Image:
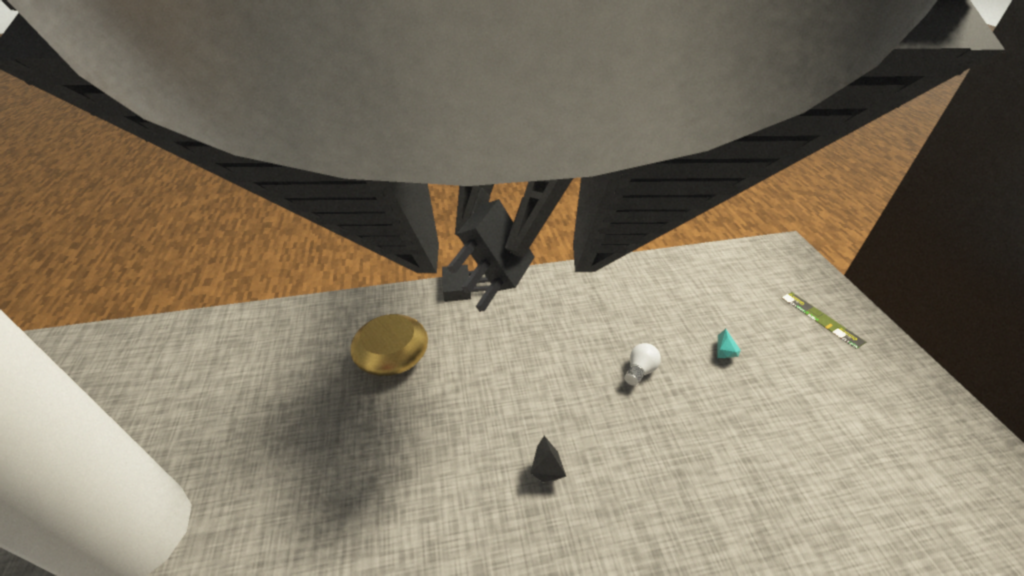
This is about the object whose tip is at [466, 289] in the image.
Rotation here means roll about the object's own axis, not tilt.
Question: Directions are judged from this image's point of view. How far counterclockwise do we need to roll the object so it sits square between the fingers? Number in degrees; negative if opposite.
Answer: -30
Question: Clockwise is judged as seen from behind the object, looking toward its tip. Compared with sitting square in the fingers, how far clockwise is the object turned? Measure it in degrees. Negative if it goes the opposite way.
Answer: 30
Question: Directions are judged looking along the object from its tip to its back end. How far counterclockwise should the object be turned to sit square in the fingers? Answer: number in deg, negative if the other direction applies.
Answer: -30
